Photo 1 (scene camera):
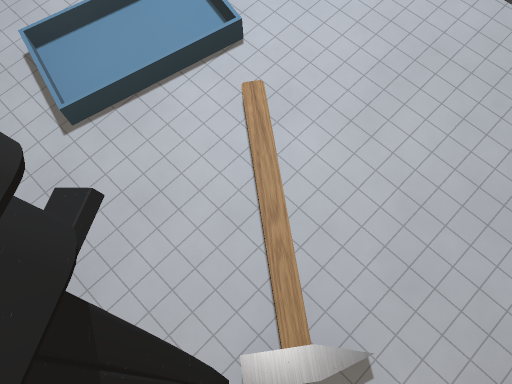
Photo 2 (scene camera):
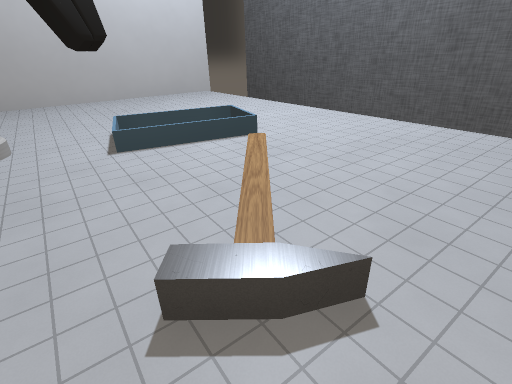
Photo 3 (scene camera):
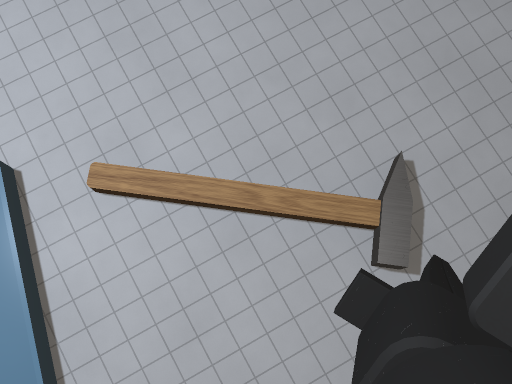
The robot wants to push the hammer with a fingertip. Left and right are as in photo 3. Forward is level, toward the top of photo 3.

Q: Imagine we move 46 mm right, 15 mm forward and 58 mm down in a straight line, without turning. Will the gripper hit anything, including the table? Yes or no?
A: No
